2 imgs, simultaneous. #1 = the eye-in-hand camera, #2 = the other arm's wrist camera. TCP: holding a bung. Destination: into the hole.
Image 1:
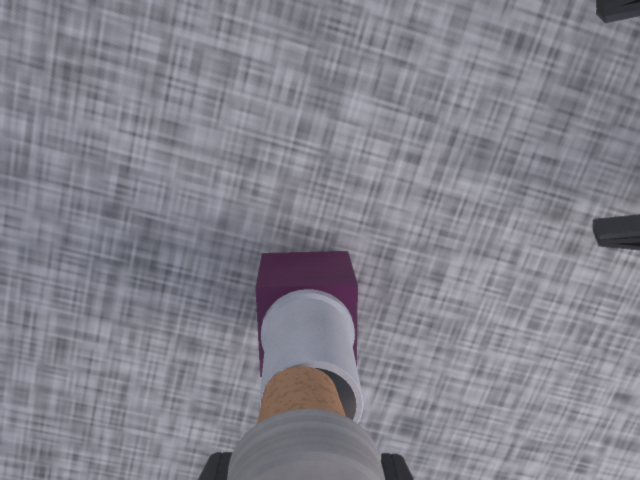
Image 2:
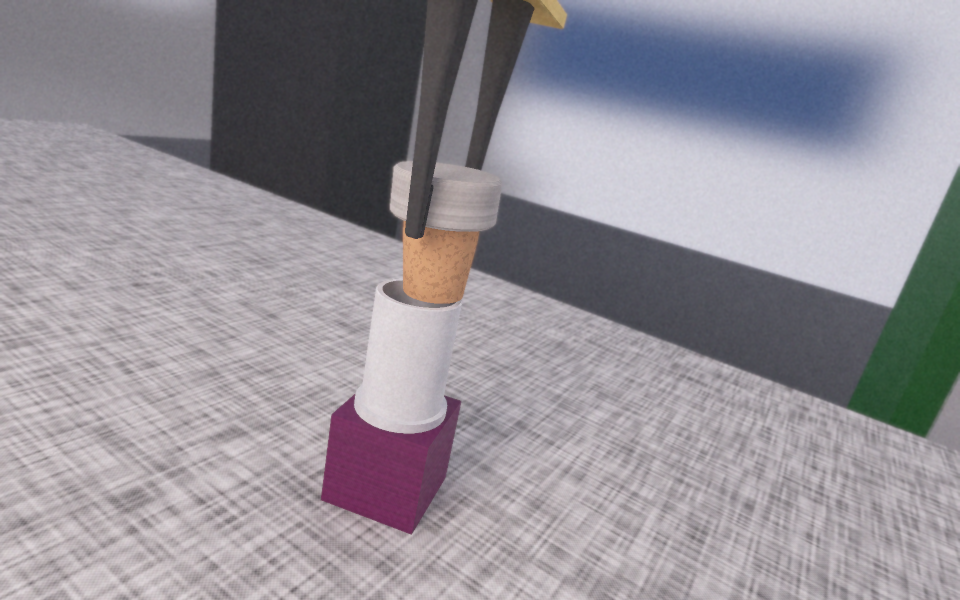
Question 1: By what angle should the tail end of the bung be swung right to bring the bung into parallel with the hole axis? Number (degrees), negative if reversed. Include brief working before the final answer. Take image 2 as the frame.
Leading end at (433, 292)
30 mm back along its center line: (444, 208)
If it were straight, that would be at (448, 209)
The difference has a component of 3.9 px left
At about 2.99 px/mm, that's 3.9 / 2.99 = 1.3 mm
Its tail end leans asin(1.3 / 30) = 2° that way, so its leading end points right
So: 2
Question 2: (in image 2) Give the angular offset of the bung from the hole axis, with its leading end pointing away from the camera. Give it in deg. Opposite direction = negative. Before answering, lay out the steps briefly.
Leading end at (433, 292)
30 mm back along its center line: (444, 208)
If it were straight, that would be at (448, 209)
The difference has a component of 0.3 px towards the camera
At about 0.57 px/mm, that's 0.3 / 0.57 = 0.5 mm
Its tail end leans asin(0.5 / 30) = 1° that way, so its leading end points away from the camera
So: 1
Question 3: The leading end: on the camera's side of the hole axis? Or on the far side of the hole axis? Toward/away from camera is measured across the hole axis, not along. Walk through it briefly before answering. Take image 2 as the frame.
Image 2: leading end at (433, 292), hole at (419, 293)
Image 1: leading end at (300, 397), hole at (311, 407)
Let g be the gap along the axis, d the offset away from image 2's camera, and s the offset to the right in image 2
s ≈ 4.6 mm
In image 2 it looks 1.2 mm out along the axis: 0.94 g + 0.33 d = 1.2
In image 1 it looks -3.1 mm across the axis (right is positive): -0.96 d - 0.29 s = -3.1
Solving: g = 0.6 mm, d = 1.8 mm
So: Far side
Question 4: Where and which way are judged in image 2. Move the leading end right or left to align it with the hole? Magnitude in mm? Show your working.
Leading end at (433, 292), hole at (419, 293)
Gap along the axis ≈ 0.7 mm
Pushed straight in, it lands at (433, 293)
Its miss has a component of 13.1 px right
Scale that way ≈ 2.85 px/mm
Offset = 13.1 / 2.85 = 4.6 mm
So: 4.6 mm left
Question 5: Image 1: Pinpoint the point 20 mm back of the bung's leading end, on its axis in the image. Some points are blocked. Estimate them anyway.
(303, 447)
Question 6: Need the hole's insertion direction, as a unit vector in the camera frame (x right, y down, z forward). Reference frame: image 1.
[-0.04, -0.31, 0.95]
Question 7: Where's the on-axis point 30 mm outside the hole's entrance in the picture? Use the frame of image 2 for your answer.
(434, 209)
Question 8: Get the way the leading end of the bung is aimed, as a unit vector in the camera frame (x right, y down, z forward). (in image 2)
[-0.15, 0.93, 0.35]
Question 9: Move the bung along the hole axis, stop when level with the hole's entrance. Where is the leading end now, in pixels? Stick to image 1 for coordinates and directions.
(300, 396)
